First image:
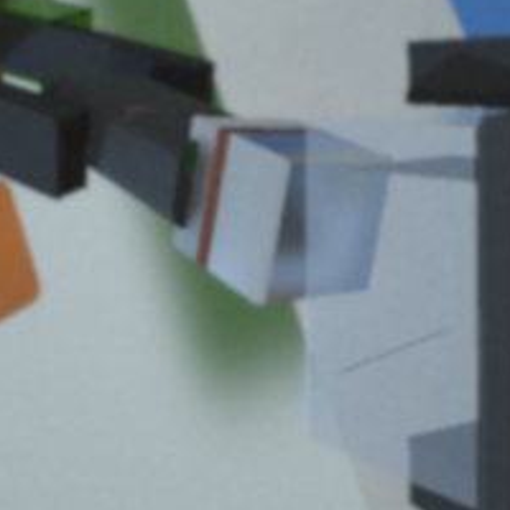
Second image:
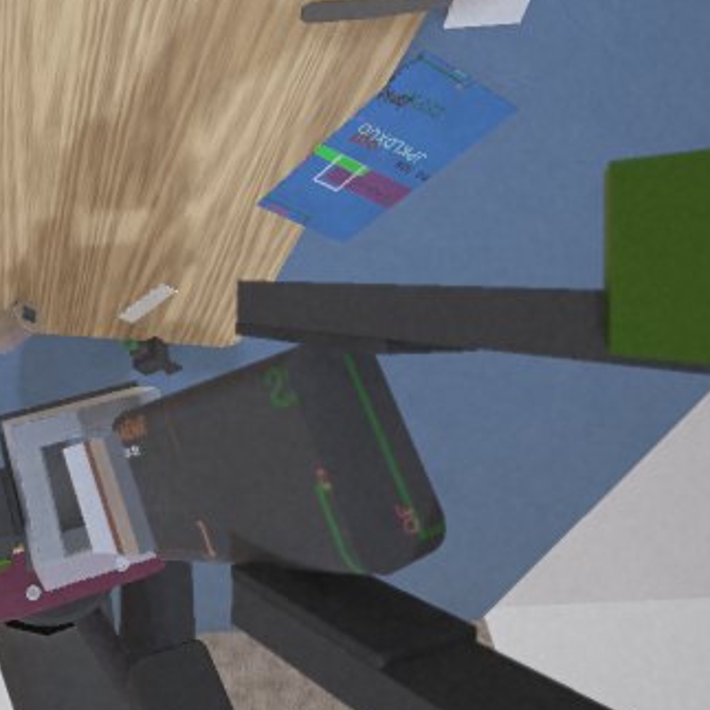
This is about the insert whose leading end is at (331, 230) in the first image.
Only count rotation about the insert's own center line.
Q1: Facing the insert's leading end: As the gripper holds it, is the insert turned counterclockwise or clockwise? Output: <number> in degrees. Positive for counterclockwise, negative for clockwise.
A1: -14
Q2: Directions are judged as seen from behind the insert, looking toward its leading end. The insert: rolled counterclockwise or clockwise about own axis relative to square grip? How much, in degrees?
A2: Counterclockwise, 14°
